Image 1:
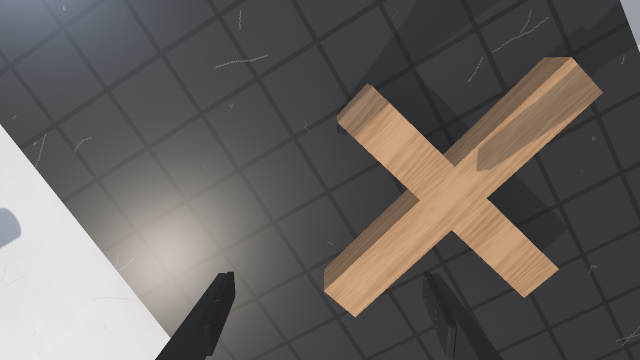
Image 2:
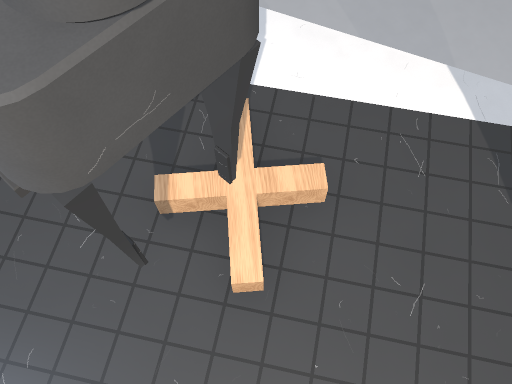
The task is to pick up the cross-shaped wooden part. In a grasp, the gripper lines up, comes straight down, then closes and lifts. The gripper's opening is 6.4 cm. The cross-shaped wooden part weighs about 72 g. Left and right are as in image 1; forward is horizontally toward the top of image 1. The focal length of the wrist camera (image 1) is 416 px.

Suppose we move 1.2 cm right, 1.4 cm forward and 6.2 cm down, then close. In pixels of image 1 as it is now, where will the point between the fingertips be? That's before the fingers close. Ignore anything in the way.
(353, 191)

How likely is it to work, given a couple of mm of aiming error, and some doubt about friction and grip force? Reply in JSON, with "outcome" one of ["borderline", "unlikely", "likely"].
{"outcome": "unlikely"}

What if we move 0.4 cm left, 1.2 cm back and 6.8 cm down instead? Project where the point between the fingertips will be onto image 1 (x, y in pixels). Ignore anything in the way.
(320, 236)
